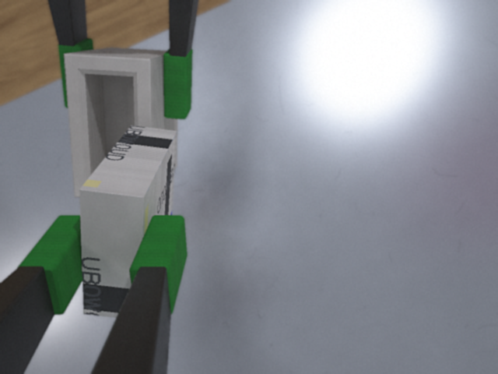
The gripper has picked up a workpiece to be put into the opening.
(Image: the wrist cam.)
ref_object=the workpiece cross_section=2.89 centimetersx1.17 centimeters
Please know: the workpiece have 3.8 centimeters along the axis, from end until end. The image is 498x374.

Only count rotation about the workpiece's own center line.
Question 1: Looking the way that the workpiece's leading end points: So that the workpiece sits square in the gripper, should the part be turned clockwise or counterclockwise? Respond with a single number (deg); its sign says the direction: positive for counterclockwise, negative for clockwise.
8
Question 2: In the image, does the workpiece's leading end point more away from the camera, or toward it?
Away
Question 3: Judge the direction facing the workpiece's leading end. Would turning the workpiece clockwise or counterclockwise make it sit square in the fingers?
Clockwise
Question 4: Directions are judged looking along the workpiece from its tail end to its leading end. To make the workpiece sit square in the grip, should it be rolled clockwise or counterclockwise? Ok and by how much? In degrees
Counterclockwise, 8 deg
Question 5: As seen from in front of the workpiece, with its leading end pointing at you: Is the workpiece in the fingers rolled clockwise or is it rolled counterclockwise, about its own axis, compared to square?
Counterclockwise
